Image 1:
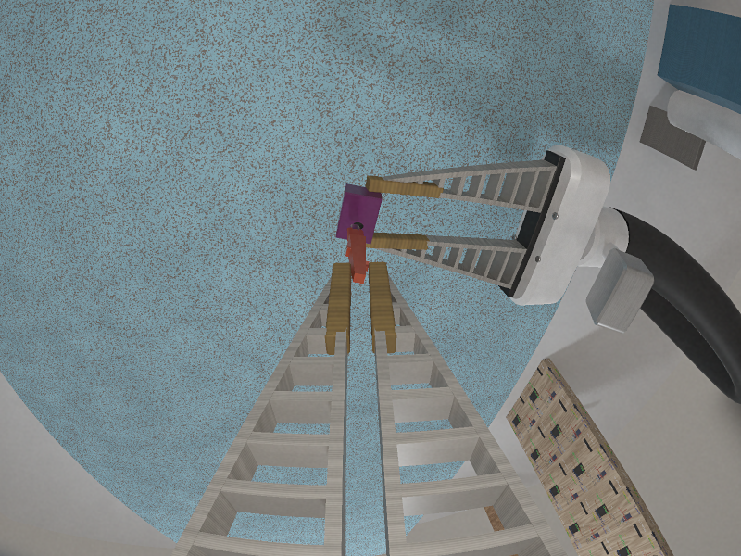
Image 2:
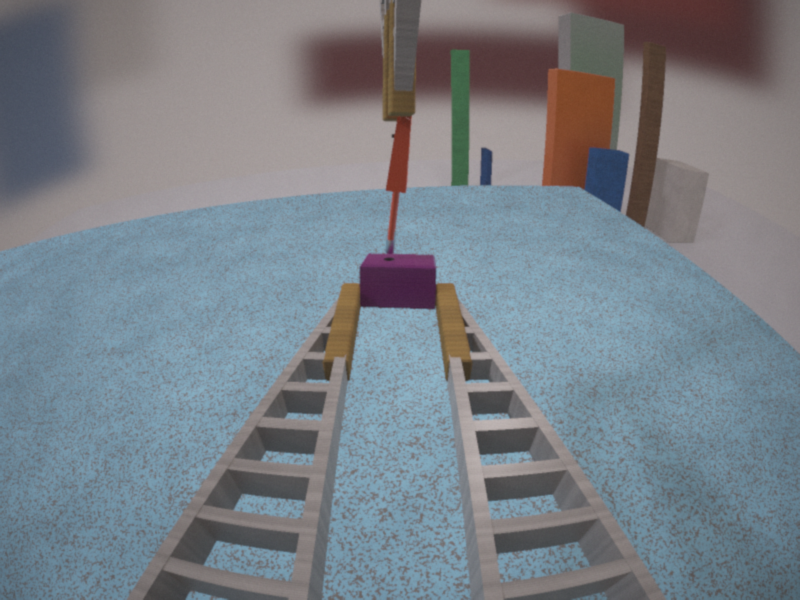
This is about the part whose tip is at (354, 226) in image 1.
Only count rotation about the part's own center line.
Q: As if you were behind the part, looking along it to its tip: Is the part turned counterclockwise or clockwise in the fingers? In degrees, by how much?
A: Clockwise, 13°

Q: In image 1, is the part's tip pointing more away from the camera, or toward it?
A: Away
